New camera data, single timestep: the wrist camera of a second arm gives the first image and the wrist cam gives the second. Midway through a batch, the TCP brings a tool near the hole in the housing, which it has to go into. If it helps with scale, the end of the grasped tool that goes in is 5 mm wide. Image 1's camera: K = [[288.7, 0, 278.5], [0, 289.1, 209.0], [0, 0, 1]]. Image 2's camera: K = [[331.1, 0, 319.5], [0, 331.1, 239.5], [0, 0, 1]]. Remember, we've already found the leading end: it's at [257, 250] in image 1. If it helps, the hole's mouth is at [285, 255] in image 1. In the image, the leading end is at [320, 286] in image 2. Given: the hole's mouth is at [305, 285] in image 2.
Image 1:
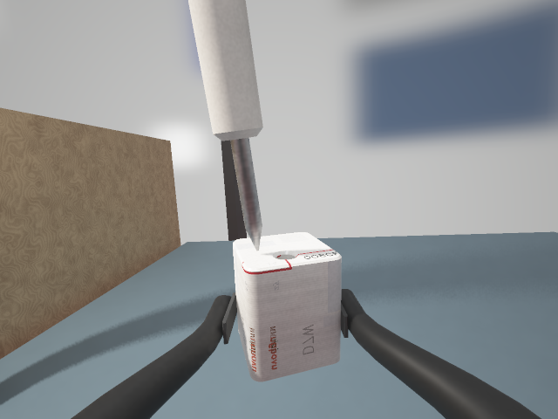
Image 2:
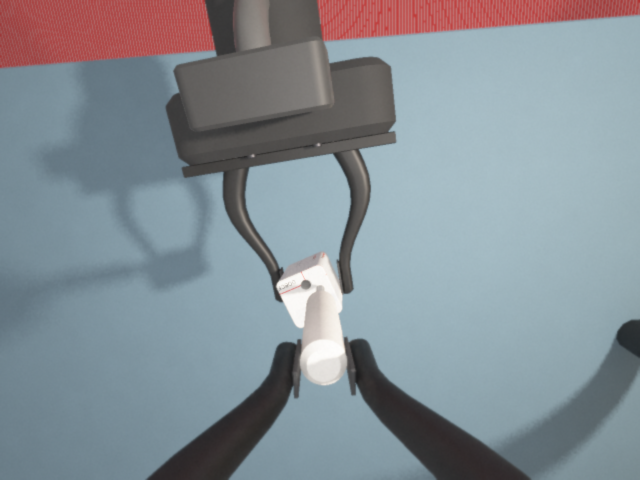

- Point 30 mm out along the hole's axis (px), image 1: [282, 150]
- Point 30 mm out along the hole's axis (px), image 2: [297, 306]
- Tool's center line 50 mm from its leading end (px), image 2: [321, 316]
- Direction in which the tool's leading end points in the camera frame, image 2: [-0.01, -0.11, 0.99]
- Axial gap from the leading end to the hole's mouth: 1.3 mm
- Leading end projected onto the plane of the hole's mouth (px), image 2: [320, 285]
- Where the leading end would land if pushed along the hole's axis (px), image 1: [257, 254]

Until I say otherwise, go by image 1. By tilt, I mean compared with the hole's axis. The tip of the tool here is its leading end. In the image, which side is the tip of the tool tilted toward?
Right

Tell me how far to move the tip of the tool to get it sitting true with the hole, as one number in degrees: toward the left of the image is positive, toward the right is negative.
6°

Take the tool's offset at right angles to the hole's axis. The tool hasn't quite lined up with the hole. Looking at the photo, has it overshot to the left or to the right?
It has overshot to the left.

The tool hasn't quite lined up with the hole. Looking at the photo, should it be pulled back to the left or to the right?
It should be pulled back to the right.

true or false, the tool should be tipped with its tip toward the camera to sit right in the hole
true

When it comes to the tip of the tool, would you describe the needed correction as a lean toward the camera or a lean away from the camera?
Toward

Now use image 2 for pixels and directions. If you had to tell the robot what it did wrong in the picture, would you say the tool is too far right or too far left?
I'd say it's too far right.

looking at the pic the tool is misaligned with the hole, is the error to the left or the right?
to the right

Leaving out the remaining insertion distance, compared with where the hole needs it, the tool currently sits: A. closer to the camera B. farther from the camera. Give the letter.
A

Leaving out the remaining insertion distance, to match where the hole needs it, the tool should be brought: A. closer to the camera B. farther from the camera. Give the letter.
B
